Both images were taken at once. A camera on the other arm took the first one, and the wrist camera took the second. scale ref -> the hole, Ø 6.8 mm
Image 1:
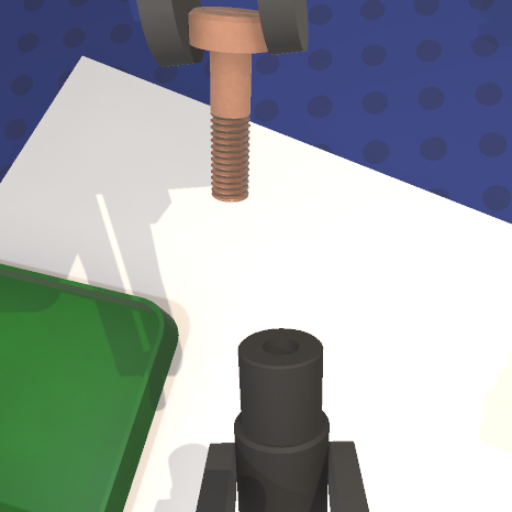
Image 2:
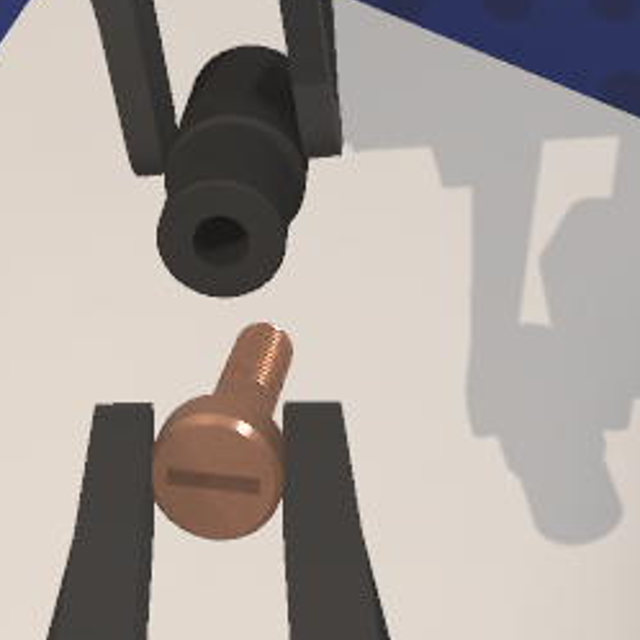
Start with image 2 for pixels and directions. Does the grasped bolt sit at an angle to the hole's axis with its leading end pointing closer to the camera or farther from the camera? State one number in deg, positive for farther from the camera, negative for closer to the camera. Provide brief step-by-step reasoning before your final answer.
Leading end at [264, 349]
20 mm back along its center line: [226, 445]
If it were straight, that would be at [246, 472]
The difference has a component of 20.6 px closer to the camera
At about 9.79 px/mm, that's 20.6 / 9.79 = 2.1 mm
Its tail end leans asin(2.1 / 20) = 6° that way, so its leading end points farther from the camera
Final answer: 6

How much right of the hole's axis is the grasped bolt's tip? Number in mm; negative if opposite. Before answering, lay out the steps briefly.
Leading end at [264, 349], hole at [220, 241]
Gap along the axis ≈ 27.8 mm
Pushed straight in, it lands at [282, 224]
Its miss has a component of 57.6 px right
Scale that way ≈ 8.46 px/mm
Offset = 57.6 / 8.46 = 6.8 mm
Final answer: 6.8

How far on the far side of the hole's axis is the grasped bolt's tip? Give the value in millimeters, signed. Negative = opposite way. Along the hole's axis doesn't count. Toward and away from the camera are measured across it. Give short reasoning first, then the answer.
Image 2: leading end at [264, 349], hole at [220, 241]
Image 1: leading end at [230, 195], hole at [280, 346]
Let g be the gap along the axis, d the offset away from image 2's camera, and s the offset to the right in image 2
s ≈ 6.8 mm
In image 2 it looks 9.3 mm out along the axis: 0.47 g + 0.88 d - 0.04 s = 9.3
In image 1 it looks 24.0 mm out along the axis: 0.89 g + 0.44 d + 0.15 s = 24.0
Solving: g = 27.8 mm, d = -4.0 mm
Final answer: -4.0

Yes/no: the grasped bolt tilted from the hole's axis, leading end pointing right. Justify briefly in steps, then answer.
Leading end at [264, 349]
20 mm back along its center line: [226, 445]
If it were straight, that would be at [246, 472]
The difference has a component of 24.2 px left
At about 11.64 px/mm, that's 24.2 / 11.64 = 2.1 mm
Its tail end leans asin(2.1 / 20) = 6° that way, so its leading end points right
Final answer: yes
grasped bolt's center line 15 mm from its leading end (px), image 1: [230, 97]
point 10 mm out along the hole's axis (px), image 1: [279, 295]
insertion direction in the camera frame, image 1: [-0.01, 0.90, 0.44]
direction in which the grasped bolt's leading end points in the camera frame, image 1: [-0.08, 0.83, 0.55]
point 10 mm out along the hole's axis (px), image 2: [211, 282]
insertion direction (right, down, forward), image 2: [0.07, -0.35, 0.93]
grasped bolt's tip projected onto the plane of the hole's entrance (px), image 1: [237, 350]
